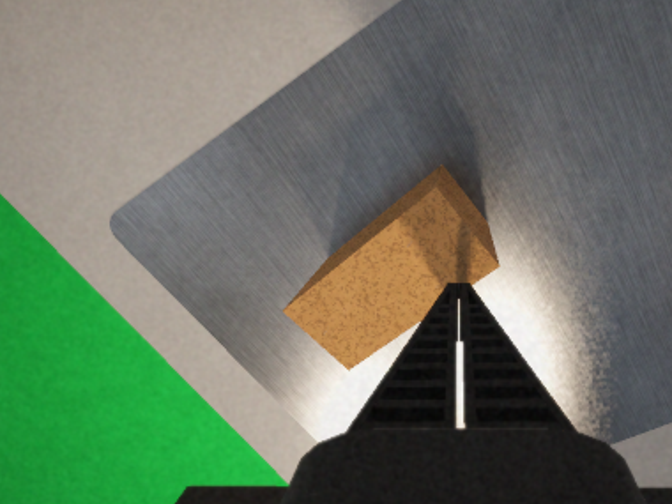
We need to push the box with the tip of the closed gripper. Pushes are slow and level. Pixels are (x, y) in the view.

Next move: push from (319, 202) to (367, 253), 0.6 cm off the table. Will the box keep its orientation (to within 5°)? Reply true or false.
false
